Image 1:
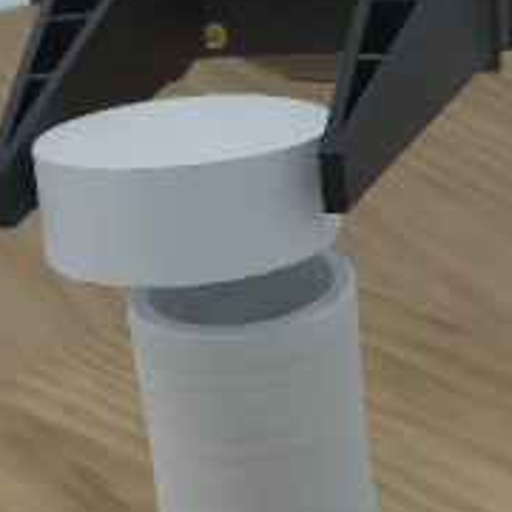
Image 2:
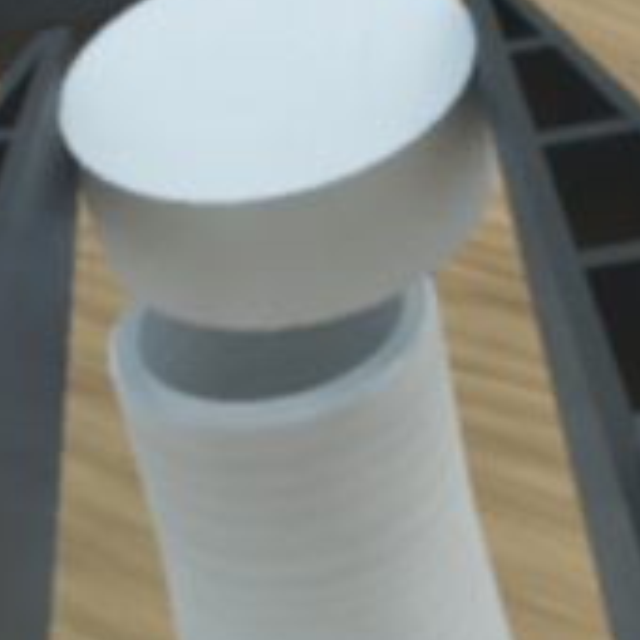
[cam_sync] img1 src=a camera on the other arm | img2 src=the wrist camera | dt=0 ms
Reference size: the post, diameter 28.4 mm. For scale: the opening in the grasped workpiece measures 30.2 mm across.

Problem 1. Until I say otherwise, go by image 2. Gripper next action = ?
Tilt the grasped workpiece's rear end 5° farther from the camera, pivoting on its leading end. Shift the grasped workpiece 4 mm left and 5 mm closer to the camera. Then push it straight on.
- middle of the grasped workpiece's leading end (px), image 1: (192, 236)
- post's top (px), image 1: (240, 281)
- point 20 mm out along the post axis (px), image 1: (223, 130)
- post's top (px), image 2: (270, 315)
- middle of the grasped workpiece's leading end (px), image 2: (296, 193)
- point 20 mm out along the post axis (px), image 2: (225, 116)
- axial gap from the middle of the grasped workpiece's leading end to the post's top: 9 mm
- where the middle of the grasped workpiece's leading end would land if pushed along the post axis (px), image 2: (313, 274)
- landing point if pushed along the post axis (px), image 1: (200, 300)
